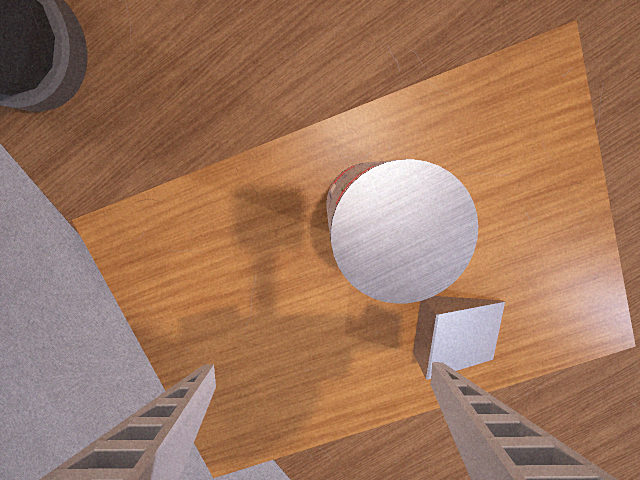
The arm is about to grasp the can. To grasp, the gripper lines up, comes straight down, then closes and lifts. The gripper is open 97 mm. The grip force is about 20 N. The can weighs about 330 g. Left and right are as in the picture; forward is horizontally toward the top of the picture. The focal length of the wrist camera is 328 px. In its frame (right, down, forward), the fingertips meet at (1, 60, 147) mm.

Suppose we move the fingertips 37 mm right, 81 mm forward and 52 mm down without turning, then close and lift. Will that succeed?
Yes.
